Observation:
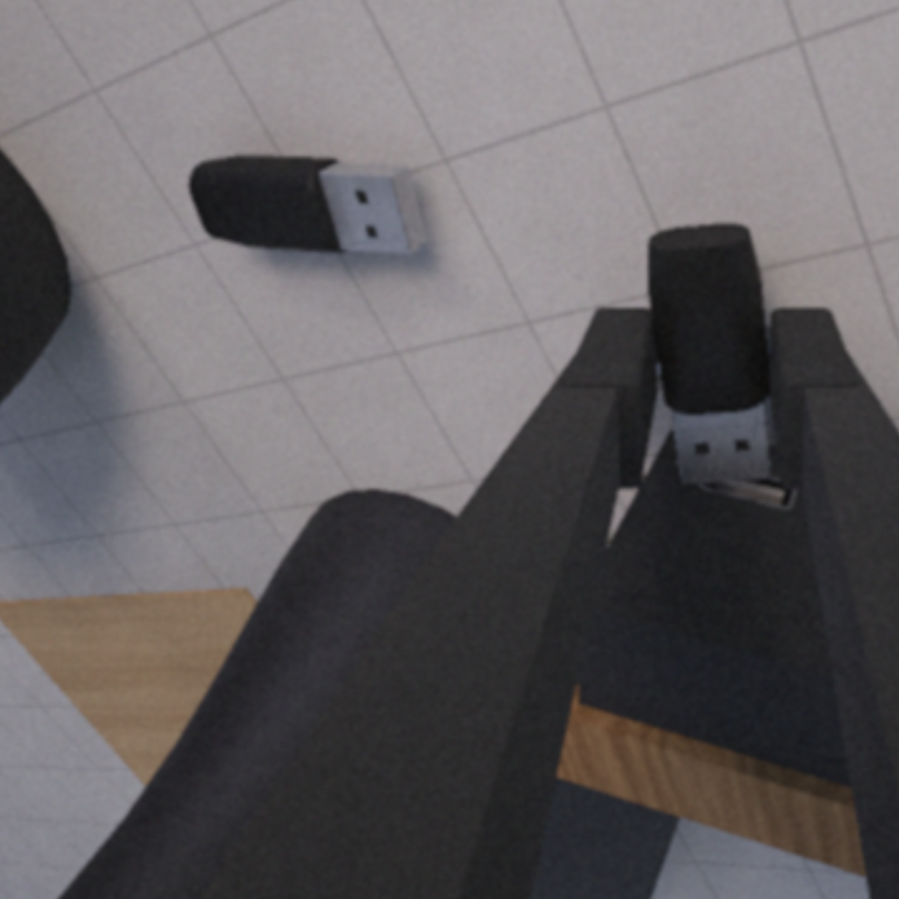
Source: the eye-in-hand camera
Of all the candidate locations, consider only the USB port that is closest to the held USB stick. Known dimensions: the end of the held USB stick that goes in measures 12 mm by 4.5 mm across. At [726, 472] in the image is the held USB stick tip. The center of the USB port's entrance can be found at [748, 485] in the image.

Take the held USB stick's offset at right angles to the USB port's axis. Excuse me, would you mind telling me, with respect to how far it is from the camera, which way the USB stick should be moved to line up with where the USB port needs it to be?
Farther from the camera
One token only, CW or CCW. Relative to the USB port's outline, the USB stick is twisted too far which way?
CCW
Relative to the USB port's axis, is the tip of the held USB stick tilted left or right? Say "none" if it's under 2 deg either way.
Right
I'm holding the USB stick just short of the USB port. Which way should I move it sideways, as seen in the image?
Right.
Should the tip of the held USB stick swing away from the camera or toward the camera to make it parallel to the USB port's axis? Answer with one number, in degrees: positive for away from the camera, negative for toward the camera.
6
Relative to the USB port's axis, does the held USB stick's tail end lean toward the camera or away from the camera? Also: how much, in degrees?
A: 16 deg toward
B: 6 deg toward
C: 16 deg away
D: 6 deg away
D
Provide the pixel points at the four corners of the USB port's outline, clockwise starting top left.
[711, 464], [795, 485], [787, 507], [701, 486]
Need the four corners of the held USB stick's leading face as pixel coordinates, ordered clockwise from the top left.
[683, 466], [769, 460], [771, 479], [681, 486]
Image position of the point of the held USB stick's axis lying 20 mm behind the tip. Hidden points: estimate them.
[711, 341]
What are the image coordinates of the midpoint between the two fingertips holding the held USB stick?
[713, 353]
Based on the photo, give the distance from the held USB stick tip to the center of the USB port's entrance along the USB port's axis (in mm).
3.4 mm
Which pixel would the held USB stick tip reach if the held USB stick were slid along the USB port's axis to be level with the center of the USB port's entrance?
[724, 491]
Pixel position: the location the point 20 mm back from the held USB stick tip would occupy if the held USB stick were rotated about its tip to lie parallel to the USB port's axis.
[737, 350]
